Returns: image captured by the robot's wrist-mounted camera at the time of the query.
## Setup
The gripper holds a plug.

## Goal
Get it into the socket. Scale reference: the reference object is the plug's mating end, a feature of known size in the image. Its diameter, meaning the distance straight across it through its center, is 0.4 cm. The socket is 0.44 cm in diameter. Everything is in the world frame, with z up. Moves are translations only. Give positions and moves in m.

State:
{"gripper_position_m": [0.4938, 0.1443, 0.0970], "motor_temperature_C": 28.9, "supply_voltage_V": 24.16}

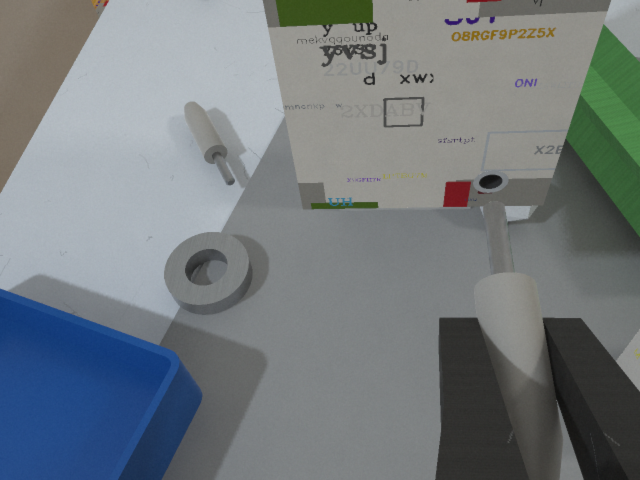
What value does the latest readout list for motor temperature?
28.9 C
